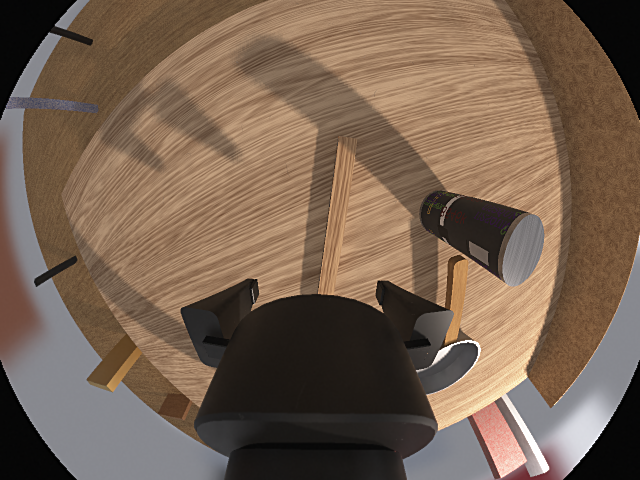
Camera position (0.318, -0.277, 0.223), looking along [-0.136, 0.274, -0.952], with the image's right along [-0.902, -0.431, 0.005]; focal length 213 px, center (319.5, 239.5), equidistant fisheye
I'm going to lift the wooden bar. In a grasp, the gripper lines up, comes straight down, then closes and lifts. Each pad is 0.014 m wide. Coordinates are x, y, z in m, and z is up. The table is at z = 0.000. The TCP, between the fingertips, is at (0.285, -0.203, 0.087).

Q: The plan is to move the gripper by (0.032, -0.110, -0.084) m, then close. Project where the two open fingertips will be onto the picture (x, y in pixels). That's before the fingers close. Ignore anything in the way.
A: (292, 142) and (378, 146)

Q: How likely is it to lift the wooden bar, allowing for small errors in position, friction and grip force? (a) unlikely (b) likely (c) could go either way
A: b

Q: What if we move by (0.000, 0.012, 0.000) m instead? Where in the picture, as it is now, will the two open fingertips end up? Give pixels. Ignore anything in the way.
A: (253, 298) and (367, 300)

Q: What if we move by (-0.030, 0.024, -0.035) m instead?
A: (289, 299) and (380, 299)

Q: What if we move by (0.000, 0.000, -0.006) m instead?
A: (260, 282) and (374, 283)
